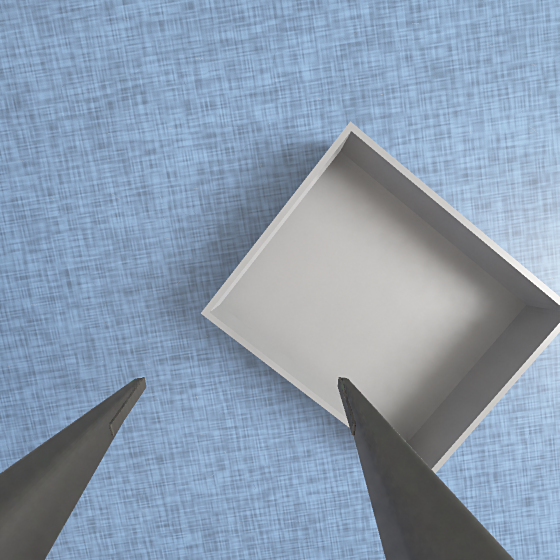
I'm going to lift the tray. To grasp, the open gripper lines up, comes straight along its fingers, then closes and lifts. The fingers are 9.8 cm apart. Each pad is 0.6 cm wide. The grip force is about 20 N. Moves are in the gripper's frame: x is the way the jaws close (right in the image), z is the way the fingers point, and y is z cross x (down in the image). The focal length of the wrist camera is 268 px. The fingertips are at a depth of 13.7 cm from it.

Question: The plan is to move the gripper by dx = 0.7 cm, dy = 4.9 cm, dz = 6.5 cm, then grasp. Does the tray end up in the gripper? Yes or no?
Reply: No

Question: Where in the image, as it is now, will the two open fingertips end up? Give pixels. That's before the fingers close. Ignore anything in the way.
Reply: (202, 376) and (325, 376)

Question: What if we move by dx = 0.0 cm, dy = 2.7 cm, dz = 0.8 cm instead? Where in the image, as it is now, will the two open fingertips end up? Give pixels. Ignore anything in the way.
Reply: (160, 411) and (331, 410)

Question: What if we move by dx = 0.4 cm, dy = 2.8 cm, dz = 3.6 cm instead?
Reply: (184, 379) and (330, 379)

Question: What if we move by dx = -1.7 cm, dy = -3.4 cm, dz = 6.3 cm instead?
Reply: (156, 279) and (298, 279)

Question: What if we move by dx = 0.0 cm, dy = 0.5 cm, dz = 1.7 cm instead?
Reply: (161, 367) and (331, 367)

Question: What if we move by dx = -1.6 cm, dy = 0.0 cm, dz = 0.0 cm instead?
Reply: (113, 381) and (305, 381)

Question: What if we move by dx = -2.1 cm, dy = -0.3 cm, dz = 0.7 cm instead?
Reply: (111, 367) and (295, 367)

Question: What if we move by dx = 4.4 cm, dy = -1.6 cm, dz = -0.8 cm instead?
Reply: (226, 365) and (437, 365)

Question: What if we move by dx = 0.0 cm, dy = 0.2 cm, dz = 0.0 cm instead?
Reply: (146, 385) and (337, 385)
